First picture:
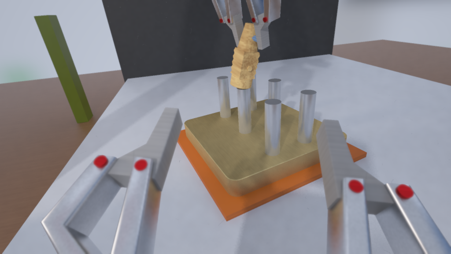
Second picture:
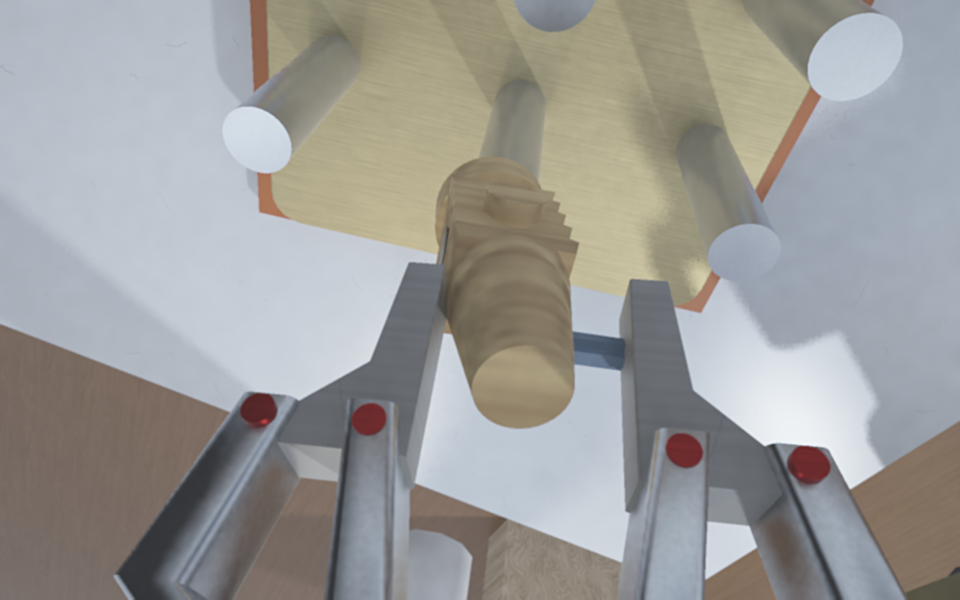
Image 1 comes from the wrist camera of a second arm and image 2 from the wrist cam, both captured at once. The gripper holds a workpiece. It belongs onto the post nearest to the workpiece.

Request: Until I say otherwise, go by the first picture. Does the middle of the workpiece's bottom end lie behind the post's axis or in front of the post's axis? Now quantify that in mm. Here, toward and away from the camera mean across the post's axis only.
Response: behind, 0.9 mm
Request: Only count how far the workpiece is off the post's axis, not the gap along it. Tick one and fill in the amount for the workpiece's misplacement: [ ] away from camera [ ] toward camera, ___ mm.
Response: Away from camera, 0.9 mm
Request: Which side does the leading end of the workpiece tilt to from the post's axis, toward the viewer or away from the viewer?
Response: away
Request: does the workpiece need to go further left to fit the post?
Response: no
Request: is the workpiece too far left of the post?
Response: yes
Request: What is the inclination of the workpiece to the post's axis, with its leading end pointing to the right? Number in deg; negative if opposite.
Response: -13
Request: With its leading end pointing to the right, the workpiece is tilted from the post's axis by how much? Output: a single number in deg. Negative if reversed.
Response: -13
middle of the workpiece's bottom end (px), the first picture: (240, 85)
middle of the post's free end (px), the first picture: (243, 87)
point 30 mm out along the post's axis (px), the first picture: (242, 62)
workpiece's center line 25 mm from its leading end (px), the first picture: (244, 64)
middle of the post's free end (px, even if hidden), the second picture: (503, 197)
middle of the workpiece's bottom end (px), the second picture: (490, 210)
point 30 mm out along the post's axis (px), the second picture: (489, 269)
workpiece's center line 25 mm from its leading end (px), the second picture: (498, 254)
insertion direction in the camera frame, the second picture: [0.12, -0.61, 0.78]
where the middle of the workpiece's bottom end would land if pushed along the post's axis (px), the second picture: (491, 203)
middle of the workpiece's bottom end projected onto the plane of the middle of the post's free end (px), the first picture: (240, 87)
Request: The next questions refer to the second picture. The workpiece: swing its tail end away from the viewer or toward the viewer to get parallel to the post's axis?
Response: away
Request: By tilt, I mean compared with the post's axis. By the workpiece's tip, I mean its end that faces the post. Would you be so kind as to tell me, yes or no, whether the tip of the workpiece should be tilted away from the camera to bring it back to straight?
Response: No
